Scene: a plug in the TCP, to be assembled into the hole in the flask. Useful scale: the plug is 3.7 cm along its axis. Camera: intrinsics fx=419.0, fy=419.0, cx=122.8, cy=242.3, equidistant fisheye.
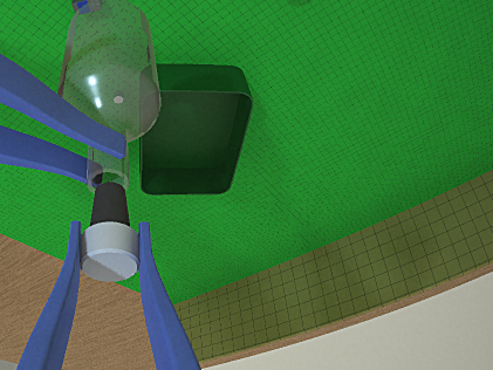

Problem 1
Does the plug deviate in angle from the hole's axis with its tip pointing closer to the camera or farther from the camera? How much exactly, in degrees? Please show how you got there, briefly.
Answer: If it were straight, the plug would be seen about 50° from end-on
It's seen about 47° from end-on
Its tail end leans 50 - 47 = 3° closer to the camera, so its tip points farther from the camera
=> farther, 3°
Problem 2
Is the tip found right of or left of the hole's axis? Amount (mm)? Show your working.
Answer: Tip at (110, 192), hole at (107, 183)
Gap along the axis ≈ 23.1 mm
Pushed straight in, it lands at (110, 153)
Its miss has a component of 2.4 px right
Scale that way ≈ 2.14 px/mm
Offset = 2.4 / 2.14 = 1.1 mm
=> right, 1.1 mm
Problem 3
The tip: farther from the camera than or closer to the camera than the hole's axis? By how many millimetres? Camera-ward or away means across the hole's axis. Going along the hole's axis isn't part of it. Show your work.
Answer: Tip at (110, 192), hole at (107, 183)
Gap along the axis ≈ 23.1 mm
Pushed straight in, it lands at (110, 153)
Its miss has a component of 29.6 px closer to the camera
Scale that way ≈ 1.46 px/mm
Offset = 29.6 / 1.46 = 20.3 mm
=> closer, 20.3 mm
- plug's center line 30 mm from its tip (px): (109, 252)
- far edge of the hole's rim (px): (107, 193)
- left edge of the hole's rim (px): (91, 183)
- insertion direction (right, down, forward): [-0.02, -0.83, 0.55]
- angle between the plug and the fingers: 12°
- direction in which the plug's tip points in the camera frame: [-0.01, -0.81, 0.58]
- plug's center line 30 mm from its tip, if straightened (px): (110, 254)
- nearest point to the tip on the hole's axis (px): (107, 221)
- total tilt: 2°
